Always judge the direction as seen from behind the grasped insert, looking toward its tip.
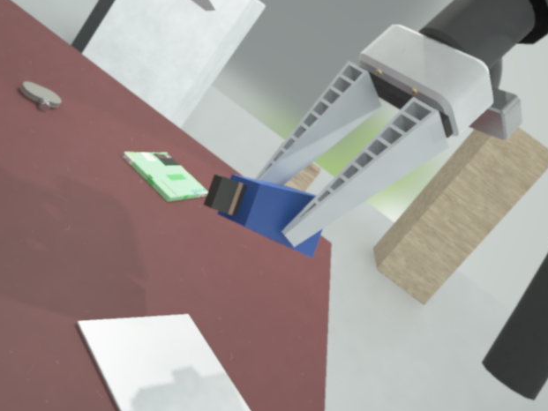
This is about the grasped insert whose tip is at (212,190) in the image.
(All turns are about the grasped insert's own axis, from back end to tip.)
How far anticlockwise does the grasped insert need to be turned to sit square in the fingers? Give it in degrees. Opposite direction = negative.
19
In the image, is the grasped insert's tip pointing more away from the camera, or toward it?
Toward
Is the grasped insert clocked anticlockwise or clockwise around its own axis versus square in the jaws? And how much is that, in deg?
Clockwise, 19°
